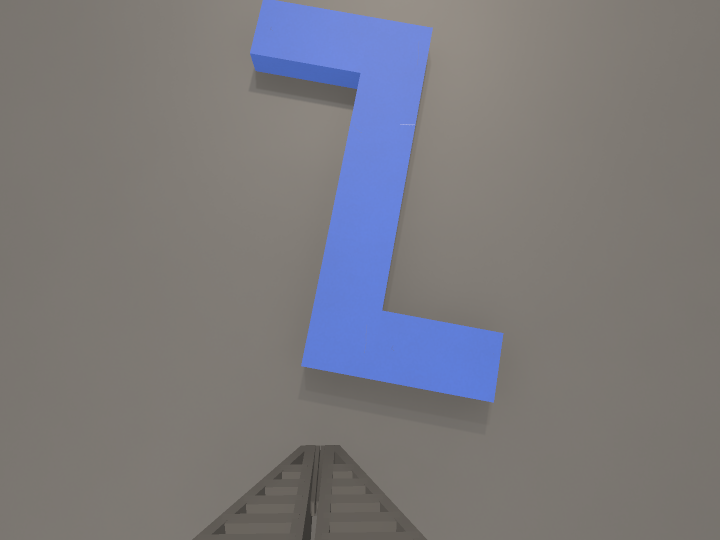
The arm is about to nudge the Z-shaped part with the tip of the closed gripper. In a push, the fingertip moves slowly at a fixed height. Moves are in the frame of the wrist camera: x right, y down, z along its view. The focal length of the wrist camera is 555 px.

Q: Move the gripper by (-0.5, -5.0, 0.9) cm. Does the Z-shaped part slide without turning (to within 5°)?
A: No.

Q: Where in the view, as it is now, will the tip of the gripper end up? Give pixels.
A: (305, 283)

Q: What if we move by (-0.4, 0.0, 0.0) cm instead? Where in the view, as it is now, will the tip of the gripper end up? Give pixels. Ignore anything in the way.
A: (306, 451)
